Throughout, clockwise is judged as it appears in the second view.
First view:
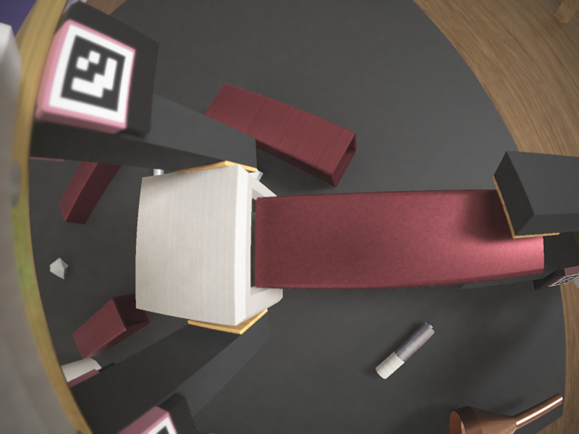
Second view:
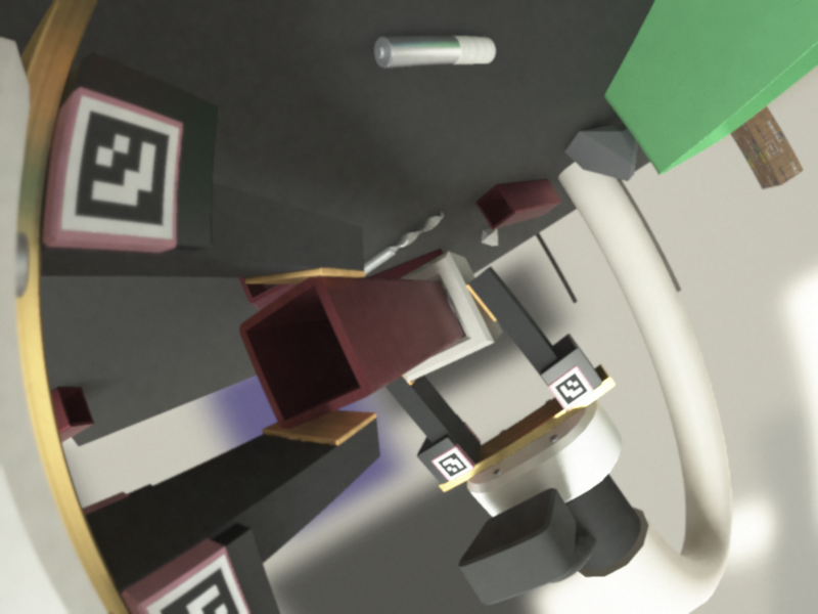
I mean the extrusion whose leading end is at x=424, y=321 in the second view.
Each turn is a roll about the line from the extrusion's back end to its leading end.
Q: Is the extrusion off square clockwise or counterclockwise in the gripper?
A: Counterclockwise
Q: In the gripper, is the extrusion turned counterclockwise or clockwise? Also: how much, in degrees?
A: Counterclockwise, 23°
